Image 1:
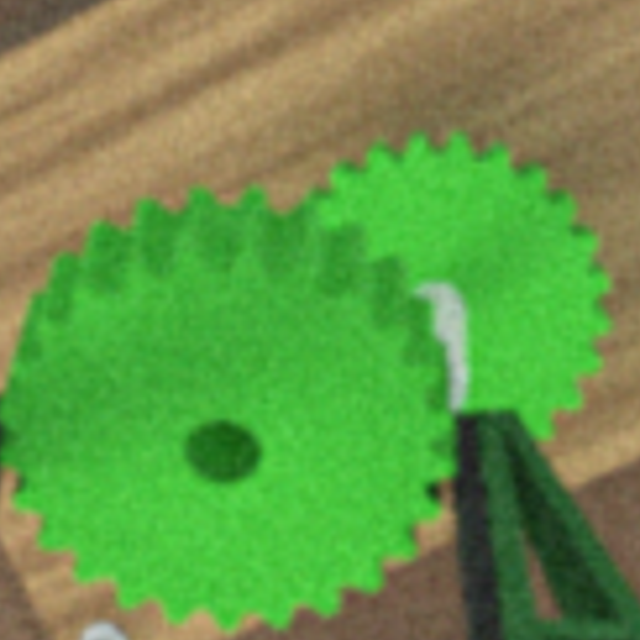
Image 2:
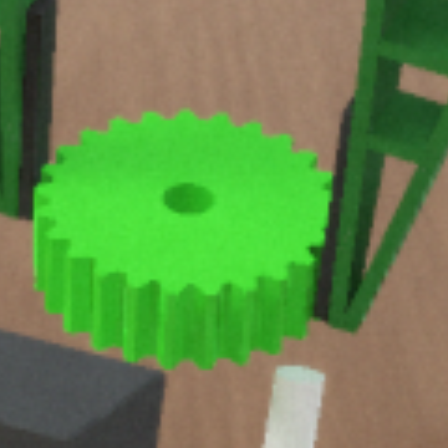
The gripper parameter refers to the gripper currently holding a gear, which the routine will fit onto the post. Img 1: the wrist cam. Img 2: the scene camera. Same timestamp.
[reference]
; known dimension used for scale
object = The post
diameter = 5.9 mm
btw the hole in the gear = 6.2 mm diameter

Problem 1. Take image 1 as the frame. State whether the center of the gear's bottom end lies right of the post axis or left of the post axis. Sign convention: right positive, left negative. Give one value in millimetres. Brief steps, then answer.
Leading end at (231, 378), post at (431, 386)
Gap along the axis ≈ 8.3 mm
Pushed straight on, it lands at (241, 359)
Its miss has a component of 190.9 px left
Scale that way ≈ 11.63 px/mm
Offset = 190.9 / 11.63 = 16.4 mm
Final answer: -16.4
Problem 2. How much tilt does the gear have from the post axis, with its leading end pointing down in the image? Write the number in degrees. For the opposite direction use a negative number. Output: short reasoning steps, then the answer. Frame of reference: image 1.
Leading end at (231, 378)
10 mm back along its center line: (223, 446)
If it were straight, that would be at (218, 404)
The difference has a component of 43.9 px down in the image
At about 12.44 px/mm, that's 43.9 / 12.44 = 3.5 mm
Its tail end leans asin(3.5 / 10) = 20° that way, so its leading end points up in the image
Final answer: -20
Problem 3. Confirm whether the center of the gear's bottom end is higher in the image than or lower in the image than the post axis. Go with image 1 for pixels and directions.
Higher
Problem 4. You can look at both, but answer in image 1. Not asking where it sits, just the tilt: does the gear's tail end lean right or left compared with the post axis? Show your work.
Leading end at (231, 378)
10 mm back along its center line: (223, 446)
If it were straight, that would be at (218, 404)
The difference has a component of 5.1 px right
At about 12.71 px/mm, that's 5.1 / 12.71 = 0.4 mm
Its tail end leans asin(0.4 / 10) = 2° that way, so its leading end points left
Final answer: Right
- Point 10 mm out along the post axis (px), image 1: (430, 412)
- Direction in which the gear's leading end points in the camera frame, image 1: [0.10, -0.54, 0.84]
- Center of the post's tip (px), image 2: (300, 374)
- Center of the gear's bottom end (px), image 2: (183, 273)
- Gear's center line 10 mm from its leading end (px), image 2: (188, 205)
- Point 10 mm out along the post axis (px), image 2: (313, 293)
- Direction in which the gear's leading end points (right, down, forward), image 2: [-0.03, 0.70, 0.71]
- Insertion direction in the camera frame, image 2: [-0.12, 0.90, 0.42]
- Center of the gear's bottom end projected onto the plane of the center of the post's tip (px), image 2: (174, 339)
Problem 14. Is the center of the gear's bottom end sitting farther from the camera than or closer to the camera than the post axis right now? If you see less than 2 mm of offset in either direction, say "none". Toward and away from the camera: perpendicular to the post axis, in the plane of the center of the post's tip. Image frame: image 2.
Farther
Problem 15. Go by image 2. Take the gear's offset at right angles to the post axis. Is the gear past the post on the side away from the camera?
Yes
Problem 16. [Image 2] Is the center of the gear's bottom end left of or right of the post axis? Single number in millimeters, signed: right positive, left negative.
-15.4
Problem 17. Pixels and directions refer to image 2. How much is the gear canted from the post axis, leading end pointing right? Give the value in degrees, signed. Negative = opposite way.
+3
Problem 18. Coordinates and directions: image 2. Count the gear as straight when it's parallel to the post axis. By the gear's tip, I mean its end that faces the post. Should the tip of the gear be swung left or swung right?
It should be swung left.
